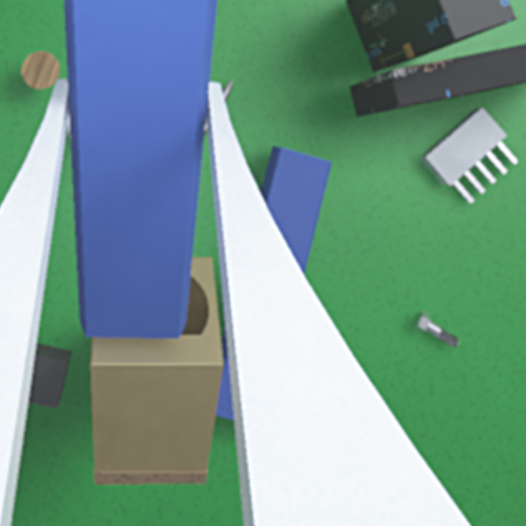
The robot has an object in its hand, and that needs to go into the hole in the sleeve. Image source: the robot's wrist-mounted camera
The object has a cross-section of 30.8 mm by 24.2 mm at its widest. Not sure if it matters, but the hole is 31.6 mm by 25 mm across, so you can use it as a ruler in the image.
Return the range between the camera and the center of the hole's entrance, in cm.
22.4 cm

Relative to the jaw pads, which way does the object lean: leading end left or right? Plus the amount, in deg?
0°

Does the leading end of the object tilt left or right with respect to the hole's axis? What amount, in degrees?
0°

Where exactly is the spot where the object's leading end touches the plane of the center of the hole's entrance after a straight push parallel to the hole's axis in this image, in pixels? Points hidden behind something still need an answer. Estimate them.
(132, 320)

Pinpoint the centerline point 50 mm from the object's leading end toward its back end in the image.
(135, 186)

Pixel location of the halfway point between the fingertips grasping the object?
(138, 88)

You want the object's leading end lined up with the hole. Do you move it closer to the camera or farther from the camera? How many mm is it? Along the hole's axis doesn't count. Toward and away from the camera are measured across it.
farther, 5 mm

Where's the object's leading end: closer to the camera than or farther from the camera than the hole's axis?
closer

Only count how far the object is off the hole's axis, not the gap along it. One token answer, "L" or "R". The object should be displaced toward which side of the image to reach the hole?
R

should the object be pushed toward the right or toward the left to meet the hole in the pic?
toward the right

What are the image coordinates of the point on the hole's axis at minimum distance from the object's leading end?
(156, 296)

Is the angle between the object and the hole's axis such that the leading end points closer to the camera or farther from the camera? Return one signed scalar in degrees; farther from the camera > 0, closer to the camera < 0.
-1

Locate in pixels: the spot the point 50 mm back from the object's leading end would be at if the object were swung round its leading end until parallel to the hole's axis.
(135, 187)

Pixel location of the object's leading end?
(132, 310)
